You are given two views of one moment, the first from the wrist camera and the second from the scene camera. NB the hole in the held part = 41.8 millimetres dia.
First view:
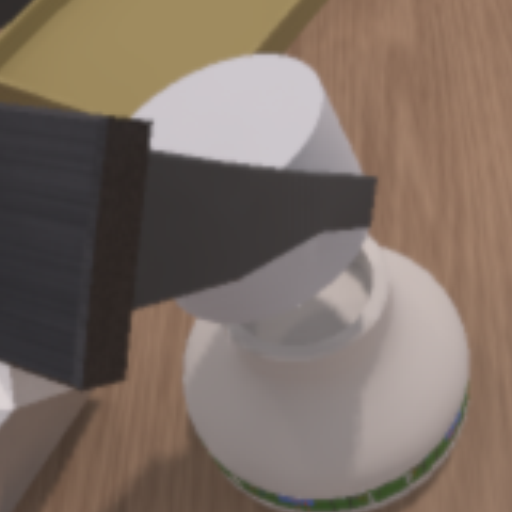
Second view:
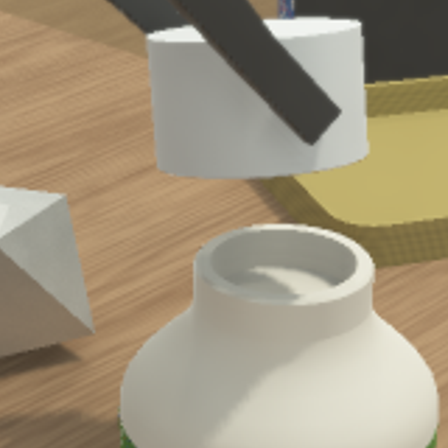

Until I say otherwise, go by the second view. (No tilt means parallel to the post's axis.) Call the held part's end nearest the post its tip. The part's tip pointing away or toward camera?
toward
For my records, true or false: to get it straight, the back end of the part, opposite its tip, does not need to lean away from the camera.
True
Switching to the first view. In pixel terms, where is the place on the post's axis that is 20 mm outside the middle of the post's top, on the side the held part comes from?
[284, 229]
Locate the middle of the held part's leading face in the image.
[266, 234]
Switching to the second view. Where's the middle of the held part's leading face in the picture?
[262, 159]
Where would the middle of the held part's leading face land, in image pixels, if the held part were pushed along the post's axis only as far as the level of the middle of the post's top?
[259, 264]
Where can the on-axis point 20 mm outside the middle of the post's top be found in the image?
[286, 179]
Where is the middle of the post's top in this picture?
[284, 260]
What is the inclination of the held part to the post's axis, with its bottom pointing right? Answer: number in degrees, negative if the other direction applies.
5
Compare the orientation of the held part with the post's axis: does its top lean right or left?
left
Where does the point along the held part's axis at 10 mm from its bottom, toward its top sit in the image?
[259, 114]
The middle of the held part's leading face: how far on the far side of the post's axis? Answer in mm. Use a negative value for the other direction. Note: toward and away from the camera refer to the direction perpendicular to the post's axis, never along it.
-2.4
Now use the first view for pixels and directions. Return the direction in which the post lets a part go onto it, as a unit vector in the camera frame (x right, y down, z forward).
[0.12, 0.65, 0.75]
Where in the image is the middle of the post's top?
[300, 283]
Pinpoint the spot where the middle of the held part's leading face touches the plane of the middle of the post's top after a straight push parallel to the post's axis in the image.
[288, 303]
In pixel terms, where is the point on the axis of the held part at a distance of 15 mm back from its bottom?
[236, 182]
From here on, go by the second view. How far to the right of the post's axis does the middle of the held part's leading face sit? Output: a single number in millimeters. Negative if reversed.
-5.4
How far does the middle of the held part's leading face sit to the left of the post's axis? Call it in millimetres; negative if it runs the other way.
5.4
